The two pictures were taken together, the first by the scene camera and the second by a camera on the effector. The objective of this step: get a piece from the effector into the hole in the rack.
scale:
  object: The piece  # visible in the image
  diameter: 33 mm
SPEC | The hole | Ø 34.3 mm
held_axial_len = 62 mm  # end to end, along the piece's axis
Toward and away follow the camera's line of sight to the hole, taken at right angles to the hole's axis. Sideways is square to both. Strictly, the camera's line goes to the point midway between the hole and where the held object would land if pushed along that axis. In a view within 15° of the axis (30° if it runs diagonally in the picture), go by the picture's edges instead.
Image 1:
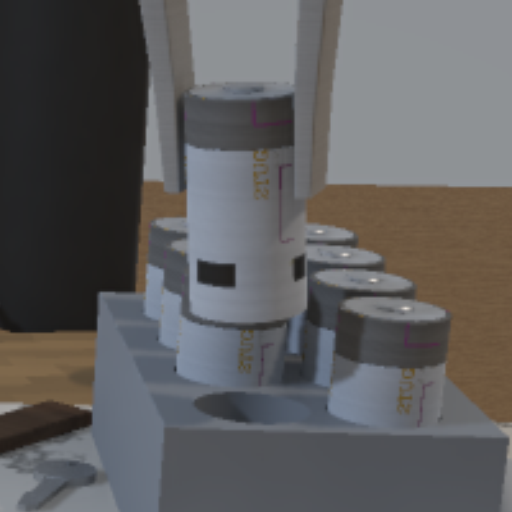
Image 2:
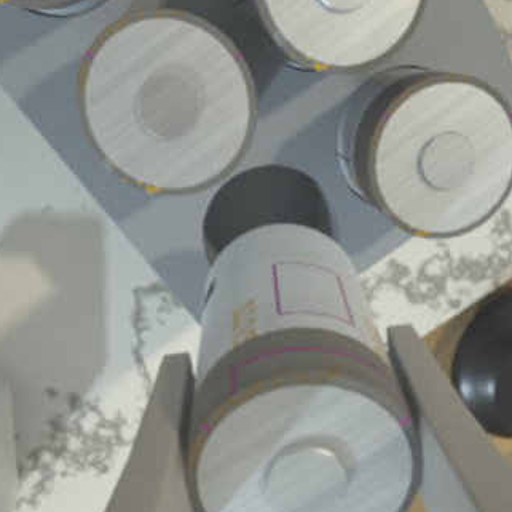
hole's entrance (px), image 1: (252, 407)
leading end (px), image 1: (248, 308)
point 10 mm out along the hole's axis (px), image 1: (255, 374)
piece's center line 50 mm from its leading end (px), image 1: (244, 130)
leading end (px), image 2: (283, 298)
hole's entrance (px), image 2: (272, 235)
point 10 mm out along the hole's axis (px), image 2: (276, 245)
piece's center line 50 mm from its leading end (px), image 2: (300, 432)
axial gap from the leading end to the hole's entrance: 30 mm
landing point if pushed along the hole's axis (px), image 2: (267, 259)
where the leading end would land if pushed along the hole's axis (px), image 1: (240, 411)
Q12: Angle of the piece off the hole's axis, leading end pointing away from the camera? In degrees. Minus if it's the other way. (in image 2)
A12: -3
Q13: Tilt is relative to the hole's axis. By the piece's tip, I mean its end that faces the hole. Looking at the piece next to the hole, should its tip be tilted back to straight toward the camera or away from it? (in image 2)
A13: Its tip should be tilted back away from the camera.
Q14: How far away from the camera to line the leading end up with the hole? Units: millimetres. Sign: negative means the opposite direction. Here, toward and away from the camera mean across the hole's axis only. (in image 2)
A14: -5
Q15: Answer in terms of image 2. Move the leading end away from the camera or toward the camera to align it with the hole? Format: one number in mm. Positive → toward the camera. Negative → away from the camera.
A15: 5
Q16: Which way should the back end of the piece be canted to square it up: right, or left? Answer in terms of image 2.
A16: It should be canted right.
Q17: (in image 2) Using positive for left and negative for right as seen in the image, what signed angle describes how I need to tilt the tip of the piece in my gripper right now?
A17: 6°
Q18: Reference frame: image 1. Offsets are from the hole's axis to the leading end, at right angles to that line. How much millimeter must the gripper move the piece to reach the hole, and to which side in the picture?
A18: 3 mm to the right
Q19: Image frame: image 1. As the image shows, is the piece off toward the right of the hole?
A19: No
